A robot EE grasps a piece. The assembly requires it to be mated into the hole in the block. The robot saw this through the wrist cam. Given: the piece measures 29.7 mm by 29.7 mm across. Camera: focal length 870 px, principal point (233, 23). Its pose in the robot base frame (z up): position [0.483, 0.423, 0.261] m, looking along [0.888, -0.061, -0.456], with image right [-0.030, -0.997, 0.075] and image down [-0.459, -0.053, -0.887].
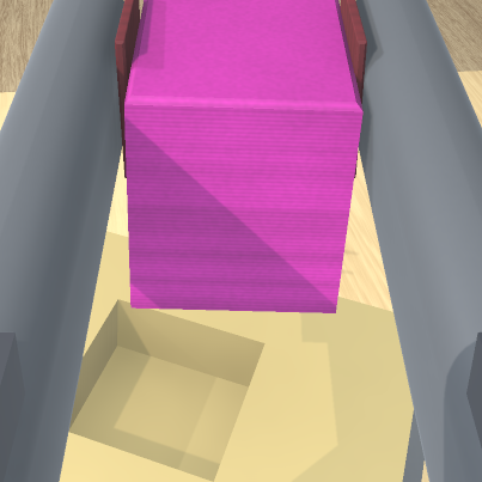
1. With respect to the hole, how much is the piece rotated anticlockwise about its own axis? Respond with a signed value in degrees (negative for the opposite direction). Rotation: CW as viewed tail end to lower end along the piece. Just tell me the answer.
+17.8

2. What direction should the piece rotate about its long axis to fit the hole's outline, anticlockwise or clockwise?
clockwise

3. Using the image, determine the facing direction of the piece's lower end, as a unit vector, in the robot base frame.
[0.05, -0.04, -1.00]

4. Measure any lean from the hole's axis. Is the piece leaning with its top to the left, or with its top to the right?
Top to the left

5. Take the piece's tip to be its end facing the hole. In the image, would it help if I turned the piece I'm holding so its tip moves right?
No

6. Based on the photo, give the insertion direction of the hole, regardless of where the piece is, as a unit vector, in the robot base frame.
[0.00, 0.00, -1.00]

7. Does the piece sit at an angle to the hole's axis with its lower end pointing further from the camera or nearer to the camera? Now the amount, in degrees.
further, 2.8°

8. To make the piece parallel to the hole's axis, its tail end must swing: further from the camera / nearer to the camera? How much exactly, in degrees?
further, 2.8°

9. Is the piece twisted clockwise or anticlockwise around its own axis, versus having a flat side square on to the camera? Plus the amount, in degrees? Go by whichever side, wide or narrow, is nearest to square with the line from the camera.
anticlockwise, 2.0°

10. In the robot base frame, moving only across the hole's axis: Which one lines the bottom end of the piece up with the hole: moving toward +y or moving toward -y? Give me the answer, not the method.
+y

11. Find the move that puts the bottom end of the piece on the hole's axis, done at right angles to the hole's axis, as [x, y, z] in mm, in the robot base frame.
[0.7, 10.4, 0.0]

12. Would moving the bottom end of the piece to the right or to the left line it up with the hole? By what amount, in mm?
left, 10.4 mm

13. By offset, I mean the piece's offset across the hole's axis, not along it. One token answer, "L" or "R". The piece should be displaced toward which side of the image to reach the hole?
L
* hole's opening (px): (160, 380)
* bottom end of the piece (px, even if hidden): (233, 241)
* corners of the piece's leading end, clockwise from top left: (152, 181), (313, 186), (328, 312), (137, 307)
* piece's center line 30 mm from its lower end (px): (240, 86)
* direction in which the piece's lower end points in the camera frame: [-0.04, 0.87, 0.50]
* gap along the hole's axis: 33.1 mm
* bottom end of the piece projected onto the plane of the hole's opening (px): (219, 385)
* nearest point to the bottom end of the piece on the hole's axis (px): (168, 236)
